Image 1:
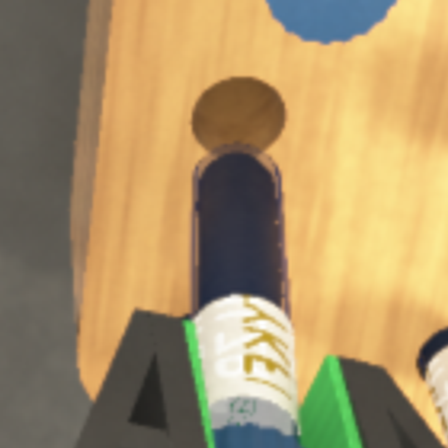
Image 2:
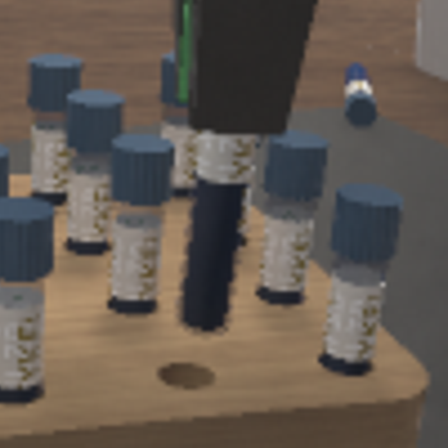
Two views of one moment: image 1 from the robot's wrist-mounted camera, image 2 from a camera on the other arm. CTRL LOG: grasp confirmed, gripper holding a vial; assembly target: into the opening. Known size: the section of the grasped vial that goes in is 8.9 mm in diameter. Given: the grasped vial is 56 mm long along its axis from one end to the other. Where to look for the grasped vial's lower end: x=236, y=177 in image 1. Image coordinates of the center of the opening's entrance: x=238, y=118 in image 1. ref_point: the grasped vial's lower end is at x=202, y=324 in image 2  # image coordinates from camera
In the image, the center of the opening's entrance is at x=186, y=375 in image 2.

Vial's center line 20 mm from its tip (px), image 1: x=239, y=289
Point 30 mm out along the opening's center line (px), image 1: x=276, y=279
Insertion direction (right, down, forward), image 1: [0.00, -0.55, 0.84]
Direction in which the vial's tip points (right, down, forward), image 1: [0.10, -0.54, 0.83]
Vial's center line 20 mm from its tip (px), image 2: x=217, y=215
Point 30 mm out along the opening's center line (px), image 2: x=201, y=207
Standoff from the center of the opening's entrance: 10 mm
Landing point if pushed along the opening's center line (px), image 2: x=197, y=378
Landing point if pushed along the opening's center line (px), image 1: x=225, y=130

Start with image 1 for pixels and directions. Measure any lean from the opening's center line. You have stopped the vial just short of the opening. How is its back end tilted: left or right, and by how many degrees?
Left, 5°

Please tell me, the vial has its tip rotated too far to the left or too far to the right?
Too far to the right.

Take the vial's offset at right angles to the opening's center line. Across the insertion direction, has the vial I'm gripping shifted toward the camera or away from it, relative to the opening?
It has shifted away from the camera.

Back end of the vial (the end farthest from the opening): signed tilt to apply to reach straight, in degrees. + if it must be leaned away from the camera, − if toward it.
2°

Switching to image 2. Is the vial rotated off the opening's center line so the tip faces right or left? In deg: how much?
2° left

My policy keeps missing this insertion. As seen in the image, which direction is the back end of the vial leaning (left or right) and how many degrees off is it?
Right, 2 degrees
